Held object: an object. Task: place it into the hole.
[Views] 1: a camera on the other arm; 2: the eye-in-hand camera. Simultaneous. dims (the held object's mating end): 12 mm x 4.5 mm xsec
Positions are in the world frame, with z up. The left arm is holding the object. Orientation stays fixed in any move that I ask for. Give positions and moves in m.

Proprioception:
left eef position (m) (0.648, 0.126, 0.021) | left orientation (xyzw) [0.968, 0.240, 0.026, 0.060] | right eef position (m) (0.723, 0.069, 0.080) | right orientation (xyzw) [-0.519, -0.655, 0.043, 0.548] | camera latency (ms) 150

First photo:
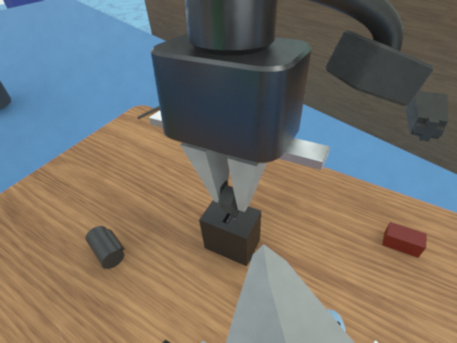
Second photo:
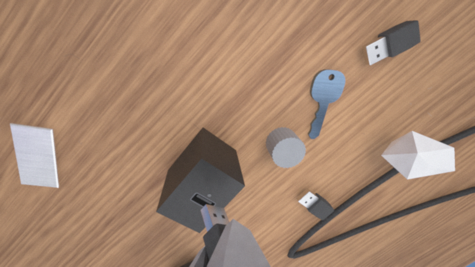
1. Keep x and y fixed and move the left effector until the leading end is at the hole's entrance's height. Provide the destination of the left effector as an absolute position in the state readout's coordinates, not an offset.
(0.648, 0.126, 0.008)
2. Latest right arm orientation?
[-0.519, -0.655, 0.043, 0.548]
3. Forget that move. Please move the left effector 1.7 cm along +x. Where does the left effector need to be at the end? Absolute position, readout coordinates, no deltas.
(0.665, 0.126, 0.021)
